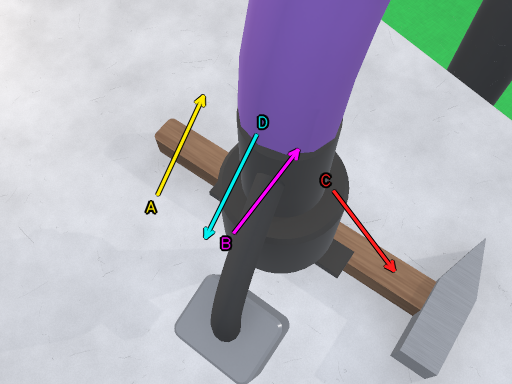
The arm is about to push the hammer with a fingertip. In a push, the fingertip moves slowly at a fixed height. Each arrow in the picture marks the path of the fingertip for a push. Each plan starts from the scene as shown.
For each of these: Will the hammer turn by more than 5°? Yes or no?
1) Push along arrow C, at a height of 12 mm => Yes
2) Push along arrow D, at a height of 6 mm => Yes
